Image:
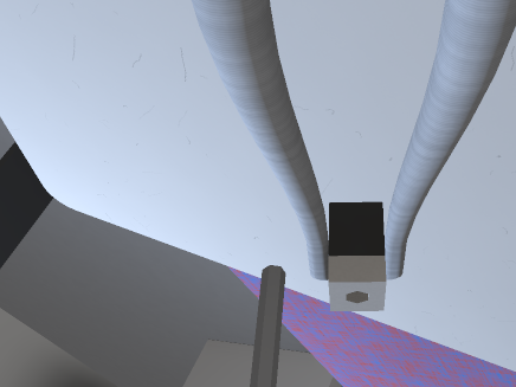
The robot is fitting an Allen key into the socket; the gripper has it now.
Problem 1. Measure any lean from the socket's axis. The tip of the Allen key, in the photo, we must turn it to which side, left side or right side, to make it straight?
left

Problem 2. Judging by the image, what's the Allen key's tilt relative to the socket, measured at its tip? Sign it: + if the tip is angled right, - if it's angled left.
2°

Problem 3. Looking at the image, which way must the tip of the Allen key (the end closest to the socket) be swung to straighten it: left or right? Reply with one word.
left

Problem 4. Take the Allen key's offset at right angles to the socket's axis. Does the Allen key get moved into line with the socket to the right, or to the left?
right

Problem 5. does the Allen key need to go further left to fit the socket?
no

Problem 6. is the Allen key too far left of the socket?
yes

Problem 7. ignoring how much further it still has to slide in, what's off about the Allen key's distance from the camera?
it's too close

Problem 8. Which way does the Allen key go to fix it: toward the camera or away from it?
Away from the camera, 12.9 mm.

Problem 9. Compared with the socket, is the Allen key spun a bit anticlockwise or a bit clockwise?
anticlockwise
